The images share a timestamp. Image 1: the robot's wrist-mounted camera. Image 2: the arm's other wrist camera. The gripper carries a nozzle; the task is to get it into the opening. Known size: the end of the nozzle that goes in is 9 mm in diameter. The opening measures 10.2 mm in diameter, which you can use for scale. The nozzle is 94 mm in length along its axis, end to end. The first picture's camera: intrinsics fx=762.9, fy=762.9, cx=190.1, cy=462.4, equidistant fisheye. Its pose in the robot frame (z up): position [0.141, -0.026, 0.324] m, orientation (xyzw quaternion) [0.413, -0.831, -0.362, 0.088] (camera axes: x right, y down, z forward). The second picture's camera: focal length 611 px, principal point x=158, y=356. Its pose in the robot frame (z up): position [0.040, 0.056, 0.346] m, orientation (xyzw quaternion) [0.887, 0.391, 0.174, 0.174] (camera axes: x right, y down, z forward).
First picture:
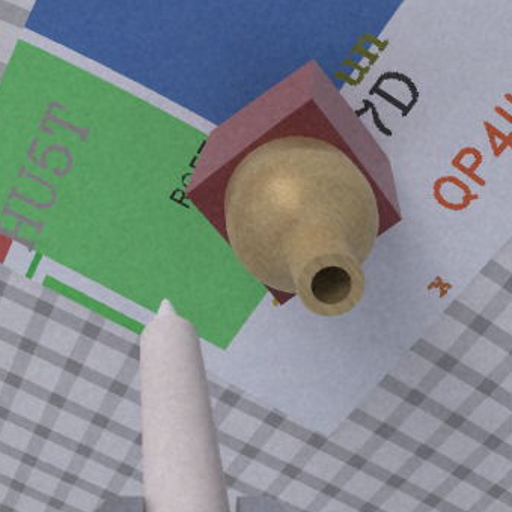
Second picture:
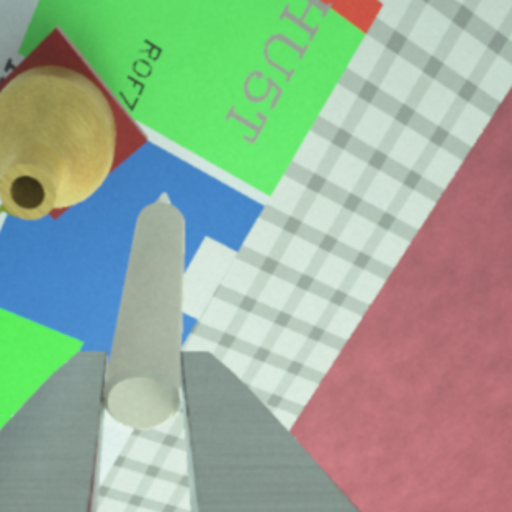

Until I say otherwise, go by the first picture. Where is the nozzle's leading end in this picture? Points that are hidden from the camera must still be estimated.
x=165, y=302
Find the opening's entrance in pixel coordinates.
x=331, y=285
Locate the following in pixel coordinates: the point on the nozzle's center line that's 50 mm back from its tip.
x=176, y=411
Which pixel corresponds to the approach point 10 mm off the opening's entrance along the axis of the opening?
x=338, y=301
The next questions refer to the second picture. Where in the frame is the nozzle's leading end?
x=164, y=195
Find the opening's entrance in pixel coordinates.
x=27, y=192
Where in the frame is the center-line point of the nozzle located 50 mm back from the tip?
x=155, y=276
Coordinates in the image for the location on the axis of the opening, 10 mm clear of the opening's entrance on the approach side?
x=21, y=204
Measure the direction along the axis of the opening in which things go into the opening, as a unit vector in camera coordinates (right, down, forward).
[-0.02, -0.56, 0.83]
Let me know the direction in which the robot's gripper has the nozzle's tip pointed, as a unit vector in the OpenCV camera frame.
[0.05, -0.57, 0.82]
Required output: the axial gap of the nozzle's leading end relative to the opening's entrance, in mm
7.4 mm
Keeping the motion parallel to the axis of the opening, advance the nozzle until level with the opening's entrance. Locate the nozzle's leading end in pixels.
x=163, y=187
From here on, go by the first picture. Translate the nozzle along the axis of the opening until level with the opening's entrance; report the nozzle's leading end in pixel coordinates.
x=166, y=290
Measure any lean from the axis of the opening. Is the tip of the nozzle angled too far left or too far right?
Too far left
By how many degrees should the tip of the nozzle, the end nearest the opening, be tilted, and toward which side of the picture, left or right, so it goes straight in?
4.0° to the right
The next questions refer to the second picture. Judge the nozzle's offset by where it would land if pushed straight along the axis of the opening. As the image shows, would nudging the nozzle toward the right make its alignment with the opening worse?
Yes
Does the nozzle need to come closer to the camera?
No.
